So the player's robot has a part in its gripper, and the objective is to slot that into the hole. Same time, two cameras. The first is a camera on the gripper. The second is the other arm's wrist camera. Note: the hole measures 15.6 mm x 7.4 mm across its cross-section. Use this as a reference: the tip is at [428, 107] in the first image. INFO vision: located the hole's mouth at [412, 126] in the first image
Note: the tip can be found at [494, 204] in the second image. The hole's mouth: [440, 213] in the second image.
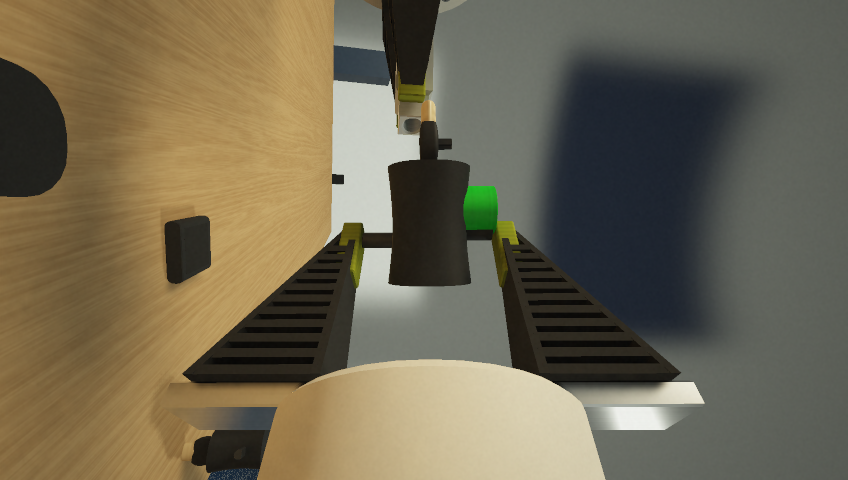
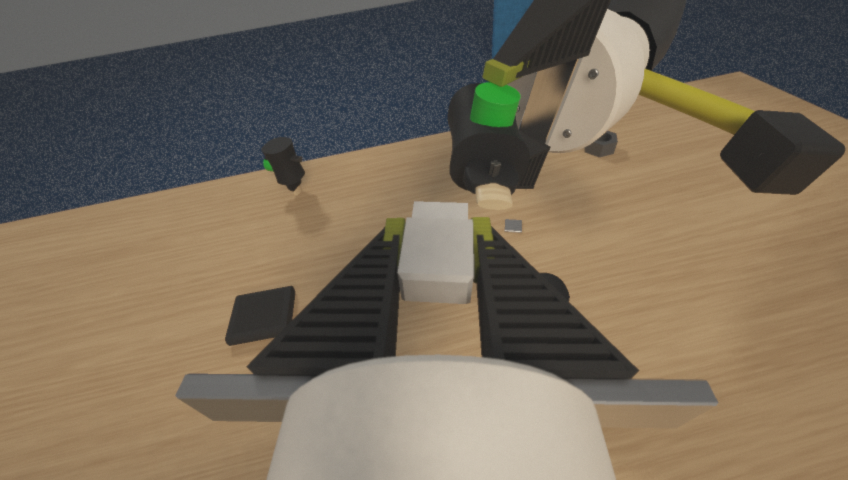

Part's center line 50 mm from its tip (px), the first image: [429, 239]
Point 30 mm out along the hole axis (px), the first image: [410, 194]
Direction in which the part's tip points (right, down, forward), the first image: [-0.01, -1.00, 0.03]
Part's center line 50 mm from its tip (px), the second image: [483, 131]
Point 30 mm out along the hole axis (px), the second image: [444, 167]
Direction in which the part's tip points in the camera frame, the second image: [-0.03, 0.75, -0.66]
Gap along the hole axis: 0.5 mm
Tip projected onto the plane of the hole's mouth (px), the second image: [494, 205]
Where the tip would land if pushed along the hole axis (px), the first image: [428, 106]
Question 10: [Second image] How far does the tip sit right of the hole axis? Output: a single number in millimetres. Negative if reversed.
20.4
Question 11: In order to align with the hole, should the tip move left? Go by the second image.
Yes
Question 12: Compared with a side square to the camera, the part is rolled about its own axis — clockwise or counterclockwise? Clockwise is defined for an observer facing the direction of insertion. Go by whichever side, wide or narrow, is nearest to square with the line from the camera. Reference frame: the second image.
Counterclockwise
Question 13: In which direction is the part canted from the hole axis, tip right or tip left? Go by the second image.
Right
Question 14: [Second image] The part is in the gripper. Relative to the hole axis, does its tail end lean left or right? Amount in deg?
Left, 3°
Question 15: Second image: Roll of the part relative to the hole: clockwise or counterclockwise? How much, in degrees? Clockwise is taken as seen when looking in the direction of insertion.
Counterclockwise, 6°
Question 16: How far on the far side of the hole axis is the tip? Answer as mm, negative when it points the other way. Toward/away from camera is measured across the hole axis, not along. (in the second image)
-3.6
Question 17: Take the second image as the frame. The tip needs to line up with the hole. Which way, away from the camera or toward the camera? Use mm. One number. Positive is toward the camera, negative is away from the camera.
-3.6
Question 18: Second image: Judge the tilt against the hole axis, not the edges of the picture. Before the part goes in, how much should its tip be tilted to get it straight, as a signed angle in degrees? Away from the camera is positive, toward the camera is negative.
-2°
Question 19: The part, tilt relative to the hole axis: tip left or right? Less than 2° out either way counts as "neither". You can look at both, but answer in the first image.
neither
